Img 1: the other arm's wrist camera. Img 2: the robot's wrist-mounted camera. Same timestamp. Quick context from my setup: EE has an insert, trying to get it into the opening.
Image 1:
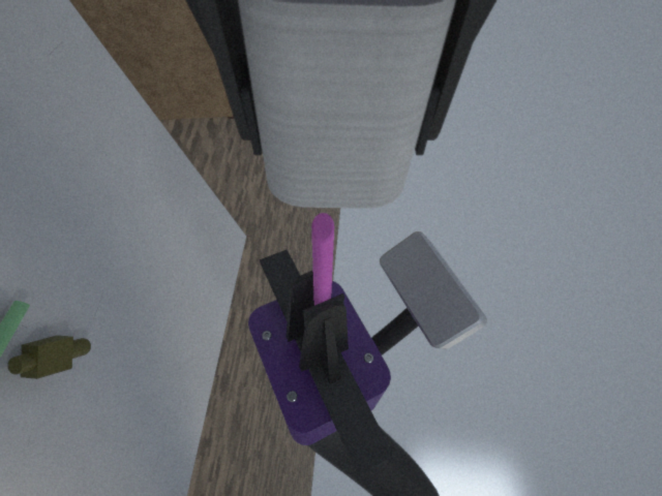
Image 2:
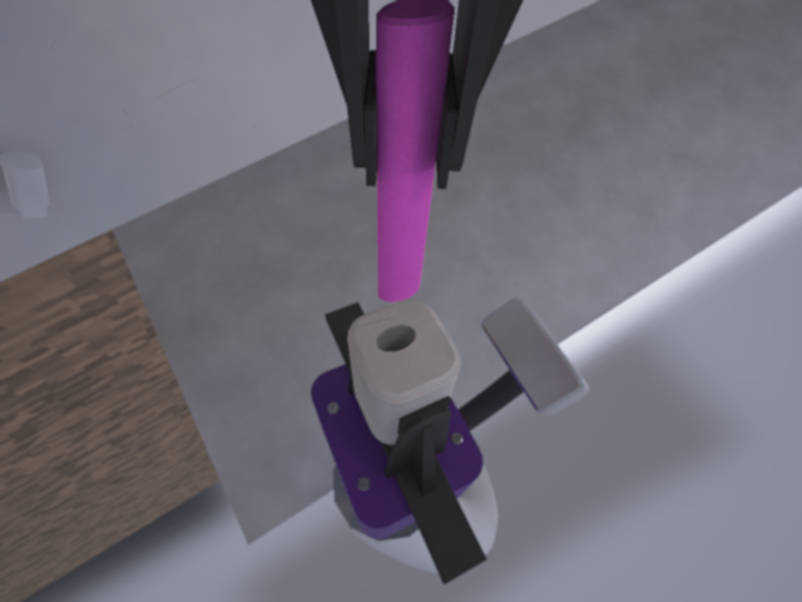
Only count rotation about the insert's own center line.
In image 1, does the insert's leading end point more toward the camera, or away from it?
toward

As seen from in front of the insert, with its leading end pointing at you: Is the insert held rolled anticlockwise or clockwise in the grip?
clockwise
